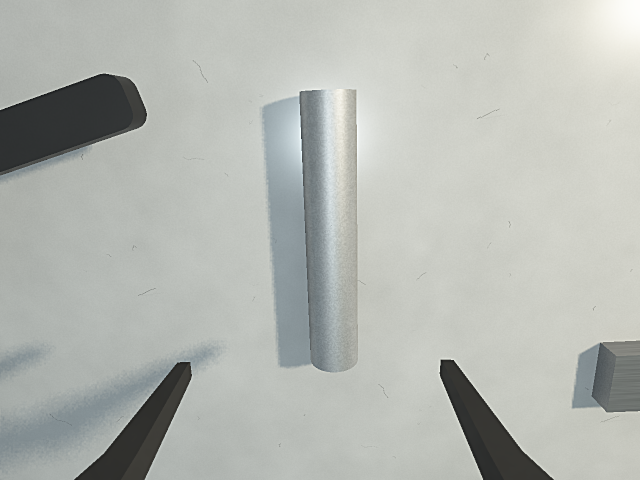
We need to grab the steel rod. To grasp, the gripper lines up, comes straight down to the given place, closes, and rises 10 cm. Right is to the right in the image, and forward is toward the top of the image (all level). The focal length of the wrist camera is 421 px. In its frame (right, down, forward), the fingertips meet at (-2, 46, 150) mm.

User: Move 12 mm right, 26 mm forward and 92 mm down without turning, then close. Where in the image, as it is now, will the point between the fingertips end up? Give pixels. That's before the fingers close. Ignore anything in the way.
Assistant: (339, 228)

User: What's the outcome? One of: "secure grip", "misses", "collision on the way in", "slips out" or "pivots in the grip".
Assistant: secure grip

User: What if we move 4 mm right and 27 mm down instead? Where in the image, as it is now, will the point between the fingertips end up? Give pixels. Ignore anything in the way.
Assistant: (325, 330)

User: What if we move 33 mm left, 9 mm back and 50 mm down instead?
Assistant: (248, 323)

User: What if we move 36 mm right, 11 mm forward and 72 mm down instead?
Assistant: (387, 268)

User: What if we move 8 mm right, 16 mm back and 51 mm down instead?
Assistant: (334, 334)
